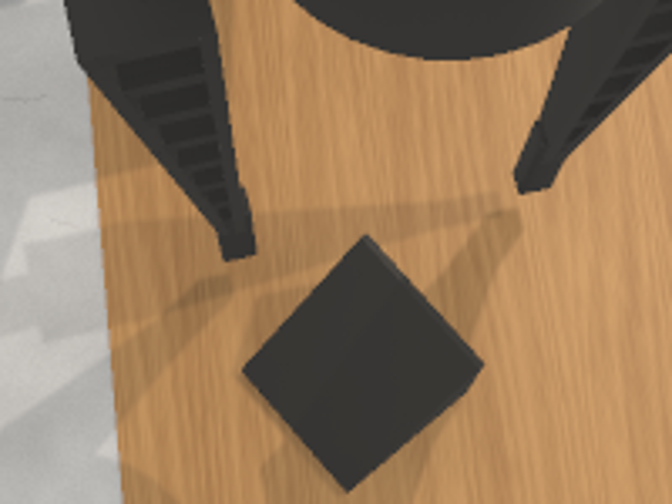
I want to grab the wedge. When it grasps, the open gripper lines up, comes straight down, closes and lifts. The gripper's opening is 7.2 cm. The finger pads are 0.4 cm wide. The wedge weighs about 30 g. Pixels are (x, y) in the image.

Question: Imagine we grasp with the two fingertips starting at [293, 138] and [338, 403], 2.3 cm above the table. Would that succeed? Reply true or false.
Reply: false
